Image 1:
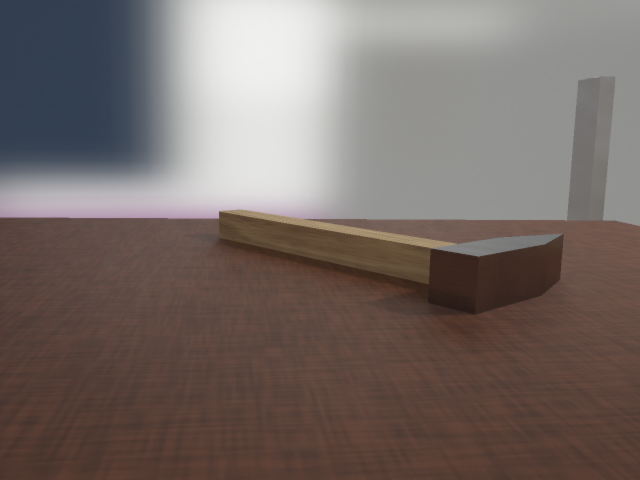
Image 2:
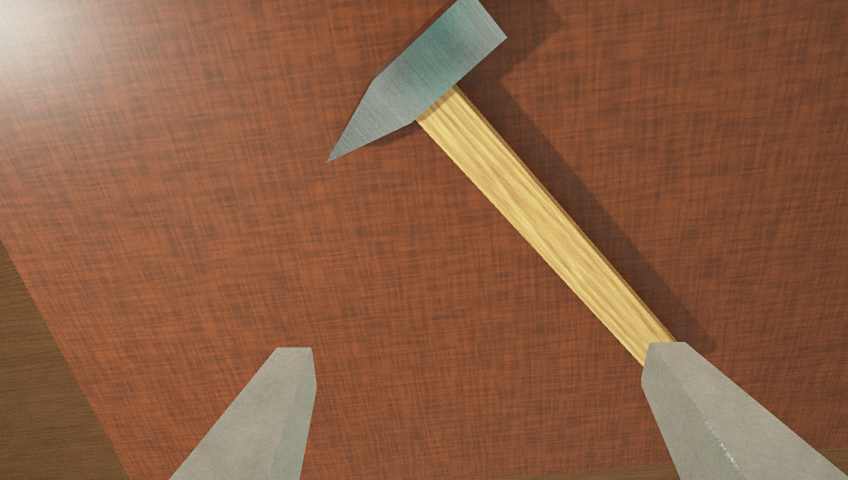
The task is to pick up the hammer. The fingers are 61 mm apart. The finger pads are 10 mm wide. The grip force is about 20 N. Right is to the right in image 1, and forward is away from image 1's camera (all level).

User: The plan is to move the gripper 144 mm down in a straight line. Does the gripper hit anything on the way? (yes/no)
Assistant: yes
